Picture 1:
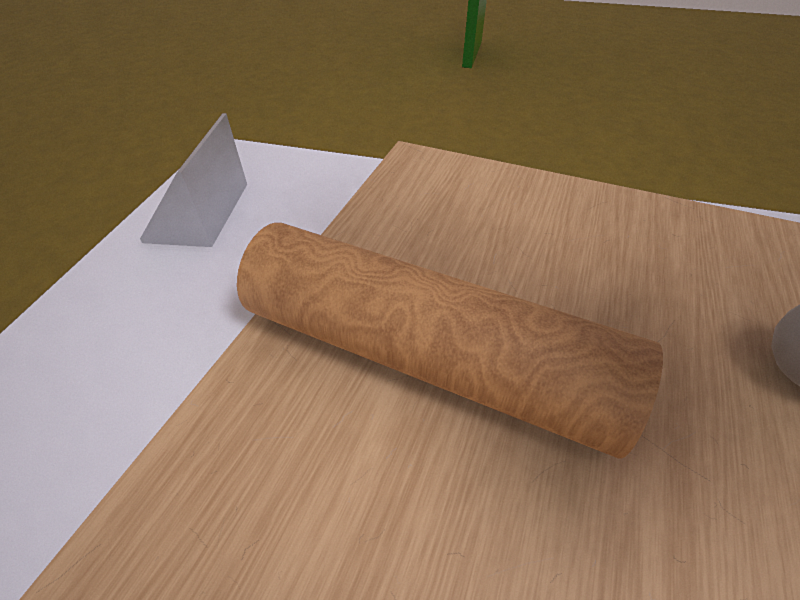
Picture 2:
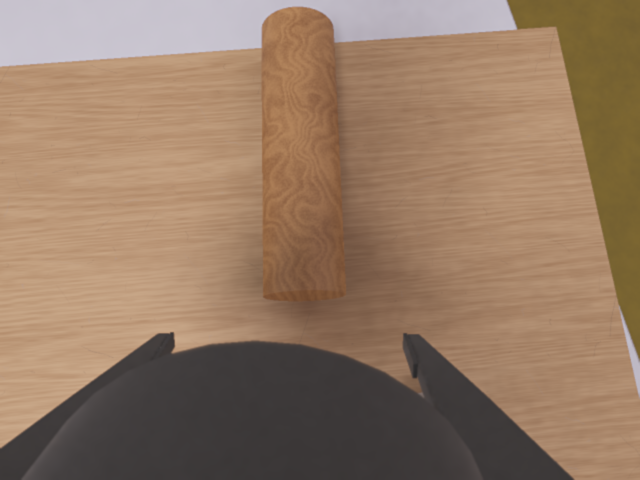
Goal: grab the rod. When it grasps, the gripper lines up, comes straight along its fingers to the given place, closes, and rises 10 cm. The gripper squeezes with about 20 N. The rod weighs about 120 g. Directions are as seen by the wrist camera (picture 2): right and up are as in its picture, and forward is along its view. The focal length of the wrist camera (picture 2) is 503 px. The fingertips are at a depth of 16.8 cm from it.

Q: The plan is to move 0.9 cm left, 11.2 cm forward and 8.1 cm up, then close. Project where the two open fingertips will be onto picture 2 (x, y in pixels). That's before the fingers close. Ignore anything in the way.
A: [216, 154] and [352, 154]

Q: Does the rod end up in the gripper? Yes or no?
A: Yes

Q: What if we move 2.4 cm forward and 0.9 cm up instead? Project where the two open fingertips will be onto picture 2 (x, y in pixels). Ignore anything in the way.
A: [192, 302] and [392, 303]
